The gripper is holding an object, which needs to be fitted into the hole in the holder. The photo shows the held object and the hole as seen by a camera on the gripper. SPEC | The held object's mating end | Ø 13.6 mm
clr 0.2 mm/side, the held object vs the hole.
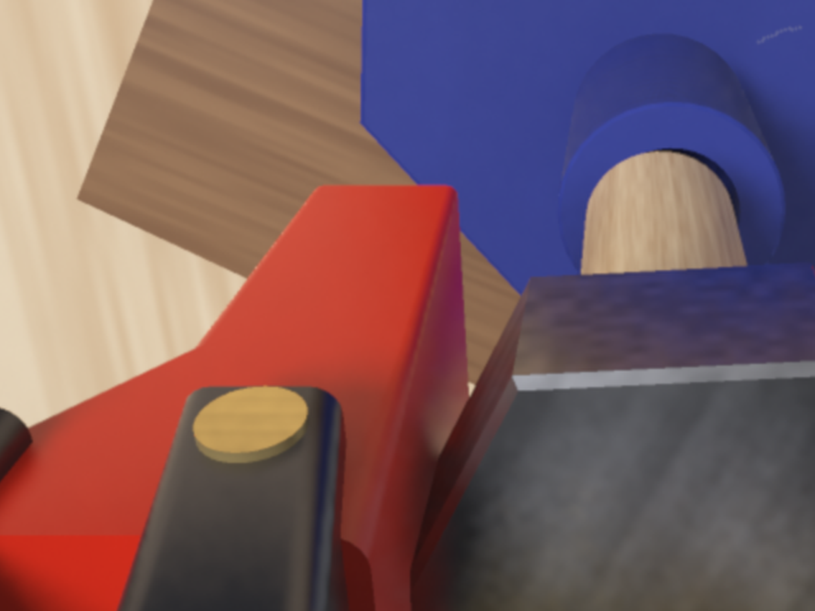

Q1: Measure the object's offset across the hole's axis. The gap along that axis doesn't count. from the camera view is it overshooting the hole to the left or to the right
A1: to the left
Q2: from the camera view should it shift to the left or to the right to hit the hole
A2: to the right
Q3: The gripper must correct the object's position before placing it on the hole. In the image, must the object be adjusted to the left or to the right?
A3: To the right
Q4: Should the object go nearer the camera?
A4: No
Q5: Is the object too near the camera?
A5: Yes
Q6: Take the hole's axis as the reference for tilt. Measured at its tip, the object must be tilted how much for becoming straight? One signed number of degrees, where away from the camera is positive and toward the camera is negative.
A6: +1.6°
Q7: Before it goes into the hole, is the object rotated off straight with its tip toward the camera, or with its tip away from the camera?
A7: It's rotated with its tip toward the camera.
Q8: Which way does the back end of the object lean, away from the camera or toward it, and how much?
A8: Away from the camera, 1.6 degrees.
